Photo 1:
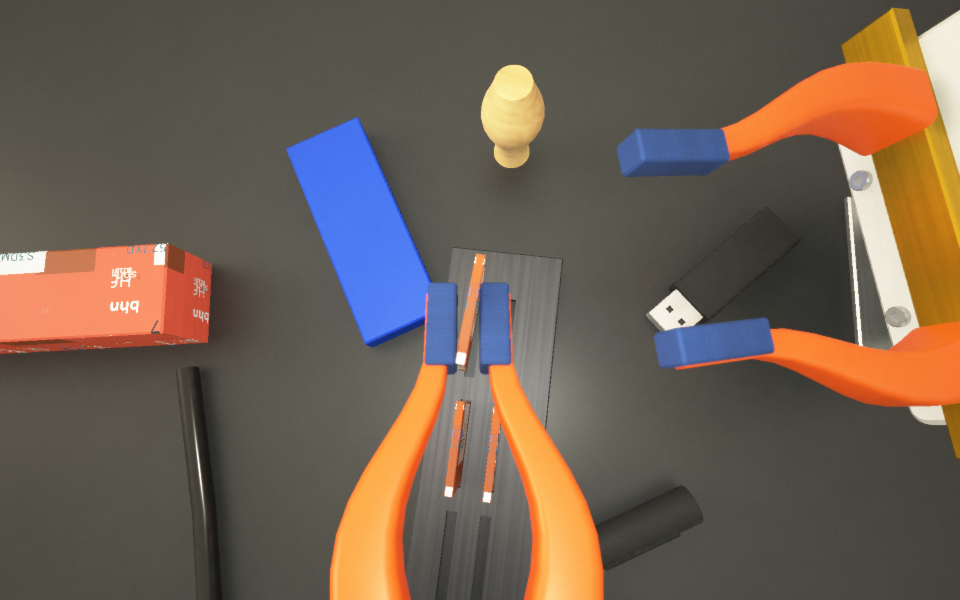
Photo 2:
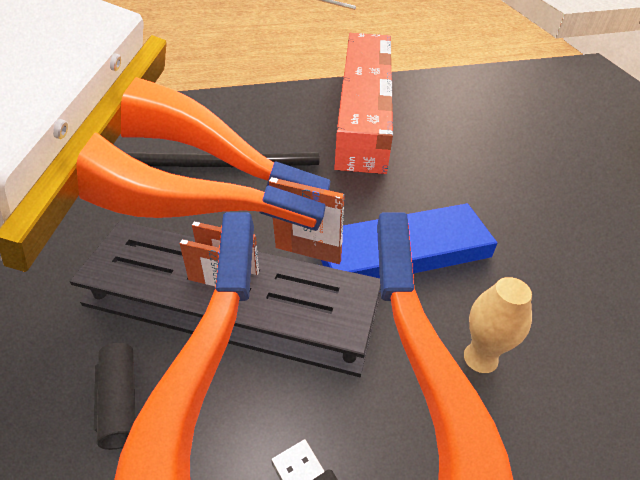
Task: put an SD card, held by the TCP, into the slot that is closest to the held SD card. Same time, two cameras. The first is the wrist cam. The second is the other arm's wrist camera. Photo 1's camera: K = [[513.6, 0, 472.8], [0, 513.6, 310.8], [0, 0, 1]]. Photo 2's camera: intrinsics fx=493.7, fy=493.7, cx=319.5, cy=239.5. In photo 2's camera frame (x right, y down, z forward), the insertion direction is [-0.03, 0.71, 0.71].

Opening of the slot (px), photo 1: x=474, y=336
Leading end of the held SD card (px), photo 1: x=471, y=327
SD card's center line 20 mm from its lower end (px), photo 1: x=470, y=316
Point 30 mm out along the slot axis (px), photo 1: x=467, y=319
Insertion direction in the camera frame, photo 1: [0.06, 0.18, 0.98]
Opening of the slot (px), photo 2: x=306, y=283
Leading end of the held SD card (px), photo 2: x=308, y=254
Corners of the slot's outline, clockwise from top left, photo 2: x=276, y=273, x=339, y=287, x=337, y=293, x=274, y=279
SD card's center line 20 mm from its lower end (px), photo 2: x=306, y=214
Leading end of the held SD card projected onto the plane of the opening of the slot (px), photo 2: x=307, y=283
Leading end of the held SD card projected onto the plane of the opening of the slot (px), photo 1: x=474, y=335

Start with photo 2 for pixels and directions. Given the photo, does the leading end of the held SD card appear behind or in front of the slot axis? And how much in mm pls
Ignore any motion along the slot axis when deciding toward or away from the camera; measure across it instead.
In front, 0.1 mm

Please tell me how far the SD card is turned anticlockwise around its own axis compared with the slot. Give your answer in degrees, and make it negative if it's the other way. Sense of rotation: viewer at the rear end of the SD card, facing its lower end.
-4

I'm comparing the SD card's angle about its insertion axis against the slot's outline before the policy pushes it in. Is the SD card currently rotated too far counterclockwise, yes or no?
No.

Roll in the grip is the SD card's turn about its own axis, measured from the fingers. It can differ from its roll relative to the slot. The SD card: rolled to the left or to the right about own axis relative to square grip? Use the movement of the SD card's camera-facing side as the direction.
Left

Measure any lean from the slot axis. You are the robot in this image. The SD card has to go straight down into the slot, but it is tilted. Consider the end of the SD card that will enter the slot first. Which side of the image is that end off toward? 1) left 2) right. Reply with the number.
2

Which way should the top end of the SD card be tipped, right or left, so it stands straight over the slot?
It should be tipped right.

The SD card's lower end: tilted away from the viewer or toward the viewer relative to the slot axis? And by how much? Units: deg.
Away, 3°

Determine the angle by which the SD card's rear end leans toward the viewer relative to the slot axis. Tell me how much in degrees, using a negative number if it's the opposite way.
3
